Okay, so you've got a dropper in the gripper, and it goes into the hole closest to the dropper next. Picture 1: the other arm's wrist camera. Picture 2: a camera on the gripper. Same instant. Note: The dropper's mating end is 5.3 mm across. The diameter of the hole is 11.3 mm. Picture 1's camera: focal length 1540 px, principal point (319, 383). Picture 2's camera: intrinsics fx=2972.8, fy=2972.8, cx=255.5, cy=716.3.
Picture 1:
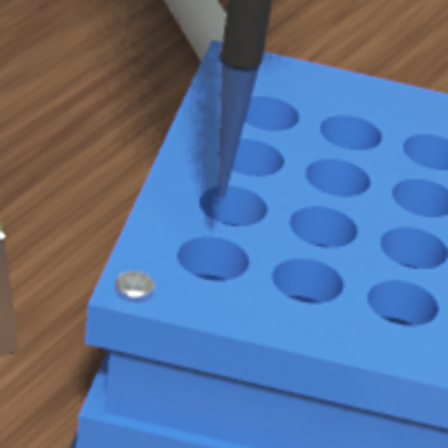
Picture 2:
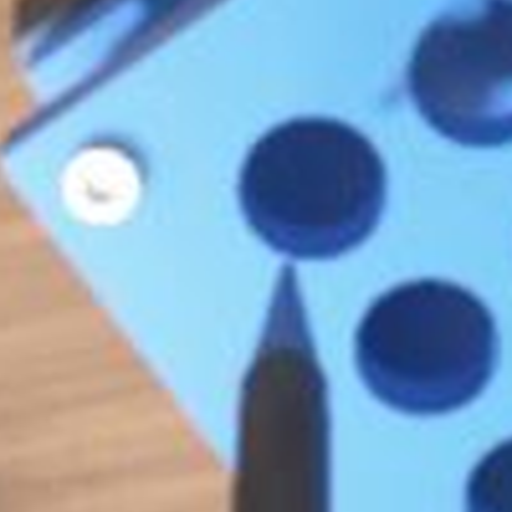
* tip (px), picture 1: (221, 195)
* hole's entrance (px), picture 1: (213, 258)
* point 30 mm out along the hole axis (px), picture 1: (238, 90)
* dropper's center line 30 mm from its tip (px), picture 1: (248, 14)
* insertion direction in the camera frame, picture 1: [-0.16, 0.74, 0.65]
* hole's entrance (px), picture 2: (313, 189)
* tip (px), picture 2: (287, 267)
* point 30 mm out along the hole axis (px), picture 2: (312, 335)
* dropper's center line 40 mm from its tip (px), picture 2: (281, 501)
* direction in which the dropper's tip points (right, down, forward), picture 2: [0.02, -0.47, 0.88]
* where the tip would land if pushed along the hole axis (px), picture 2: (289, 206)
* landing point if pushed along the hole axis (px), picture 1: (211, 266)

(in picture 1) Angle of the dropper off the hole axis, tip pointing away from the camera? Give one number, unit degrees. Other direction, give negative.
0

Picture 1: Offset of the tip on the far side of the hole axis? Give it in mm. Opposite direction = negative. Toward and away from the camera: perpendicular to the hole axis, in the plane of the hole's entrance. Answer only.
-2

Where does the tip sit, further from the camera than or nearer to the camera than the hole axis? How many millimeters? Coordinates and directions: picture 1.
nearer, 2 mm

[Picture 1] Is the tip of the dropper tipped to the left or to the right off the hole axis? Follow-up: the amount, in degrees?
0°

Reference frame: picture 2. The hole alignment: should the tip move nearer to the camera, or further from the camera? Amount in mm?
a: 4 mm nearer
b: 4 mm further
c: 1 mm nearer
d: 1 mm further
c

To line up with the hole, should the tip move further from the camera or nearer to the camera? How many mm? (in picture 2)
nearer, 1 mm
